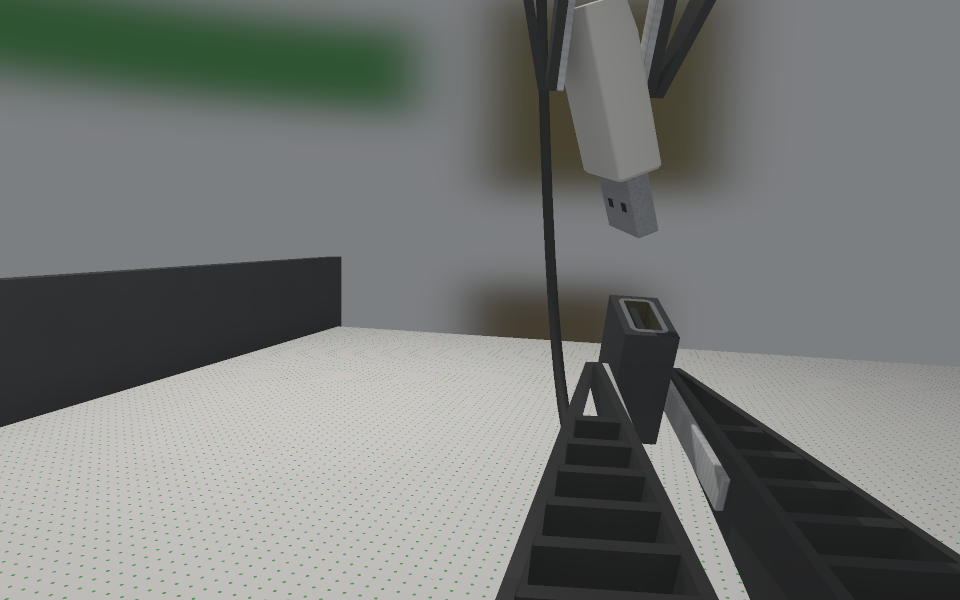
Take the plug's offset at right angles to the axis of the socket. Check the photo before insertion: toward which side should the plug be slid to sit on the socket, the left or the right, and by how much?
The right, 5 mm
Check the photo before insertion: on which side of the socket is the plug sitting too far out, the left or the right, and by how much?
The left, 5 mm
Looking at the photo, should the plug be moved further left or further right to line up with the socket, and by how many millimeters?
Further right, 5 mm
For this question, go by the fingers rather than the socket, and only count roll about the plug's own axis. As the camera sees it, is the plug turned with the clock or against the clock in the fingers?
against
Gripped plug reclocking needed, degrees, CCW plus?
-18°
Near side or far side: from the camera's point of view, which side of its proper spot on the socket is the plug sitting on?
Far side
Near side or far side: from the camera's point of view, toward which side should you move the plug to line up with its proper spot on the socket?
Near side
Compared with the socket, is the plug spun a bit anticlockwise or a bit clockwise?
anticlockwise
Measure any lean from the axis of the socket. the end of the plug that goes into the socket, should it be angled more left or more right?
left
